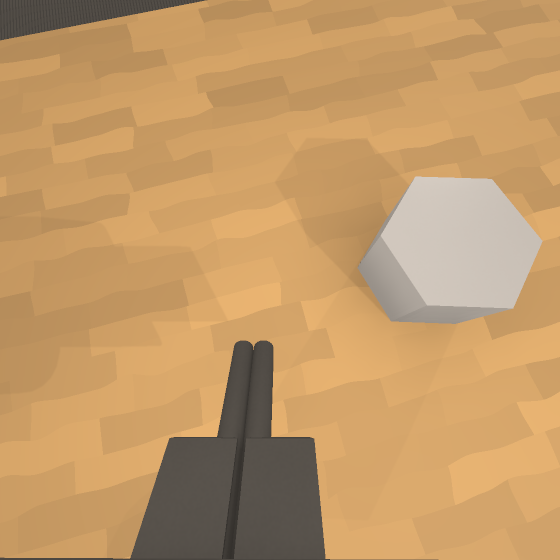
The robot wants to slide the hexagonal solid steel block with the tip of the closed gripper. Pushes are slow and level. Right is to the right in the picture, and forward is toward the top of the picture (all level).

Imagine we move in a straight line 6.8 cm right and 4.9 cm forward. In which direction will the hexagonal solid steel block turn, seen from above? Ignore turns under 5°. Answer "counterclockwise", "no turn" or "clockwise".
clockwise

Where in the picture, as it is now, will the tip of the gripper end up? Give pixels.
[426, 225]

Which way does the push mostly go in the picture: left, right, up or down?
right

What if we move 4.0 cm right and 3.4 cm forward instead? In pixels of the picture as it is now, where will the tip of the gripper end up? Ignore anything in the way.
[358, 260]

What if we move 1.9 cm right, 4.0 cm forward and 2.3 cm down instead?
[301, 264]

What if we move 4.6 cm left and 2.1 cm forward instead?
[134, 294]

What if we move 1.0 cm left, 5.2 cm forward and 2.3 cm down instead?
[239, 241]

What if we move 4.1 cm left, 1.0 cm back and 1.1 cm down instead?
[149, 377]
